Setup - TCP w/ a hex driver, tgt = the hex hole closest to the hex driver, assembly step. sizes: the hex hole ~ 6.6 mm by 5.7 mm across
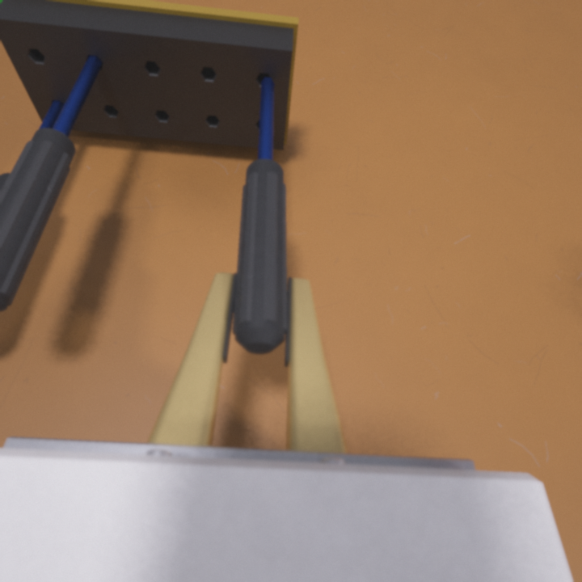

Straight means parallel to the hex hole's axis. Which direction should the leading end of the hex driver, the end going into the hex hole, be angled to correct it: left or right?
right
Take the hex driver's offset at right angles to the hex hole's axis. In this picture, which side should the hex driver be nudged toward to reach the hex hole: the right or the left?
It should be nudged toward the left.
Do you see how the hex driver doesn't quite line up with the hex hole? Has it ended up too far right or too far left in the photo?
It's ended up too far right.
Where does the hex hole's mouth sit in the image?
(263, 80)
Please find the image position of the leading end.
(267, 82)
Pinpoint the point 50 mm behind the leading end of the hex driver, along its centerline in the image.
(265, 155)
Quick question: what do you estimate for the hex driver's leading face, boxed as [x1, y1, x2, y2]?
[261, 76, 273, 88]
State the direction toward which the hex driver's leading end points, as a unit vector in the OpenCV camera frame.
[-0.01, -0.84, 0.54]
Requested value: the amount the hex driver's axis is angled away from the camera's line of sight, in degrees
30.2 degrees
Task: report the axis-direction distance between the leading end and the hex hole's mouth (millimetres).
1.8 mm
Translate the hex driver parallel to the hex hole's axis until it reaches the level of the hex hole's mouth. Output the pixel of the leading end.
(268, 80)
